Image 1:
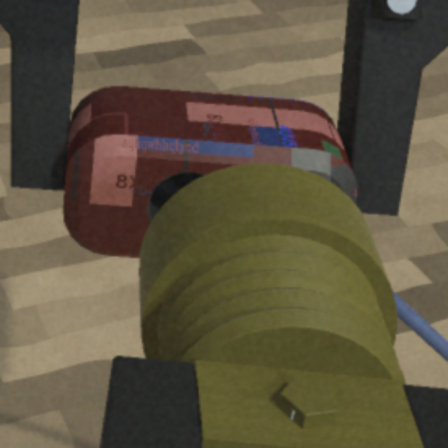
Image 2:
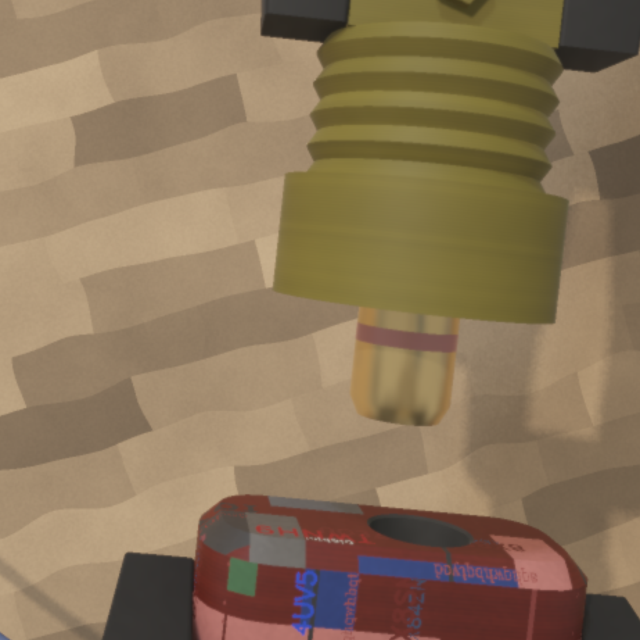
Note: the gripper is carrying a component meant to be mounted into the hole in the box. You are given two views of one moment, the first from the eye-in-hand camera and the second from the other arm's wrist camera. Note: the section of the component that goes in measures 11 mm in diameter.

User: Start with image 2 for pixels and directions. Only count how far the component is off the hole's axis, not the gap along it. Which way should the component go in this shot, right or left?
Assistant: It should go right.
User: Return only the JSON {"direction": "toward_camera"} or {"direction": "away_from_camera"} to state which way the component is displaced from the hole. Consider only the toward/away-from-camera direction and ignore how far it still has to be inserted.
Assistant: {"direction": "toward_camera"}
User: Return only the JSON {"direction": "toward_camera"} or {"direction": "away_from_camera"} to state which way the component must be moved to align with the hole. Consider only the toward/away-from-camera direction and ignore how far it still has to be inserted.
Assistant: {"direction": "away_from_camera"}
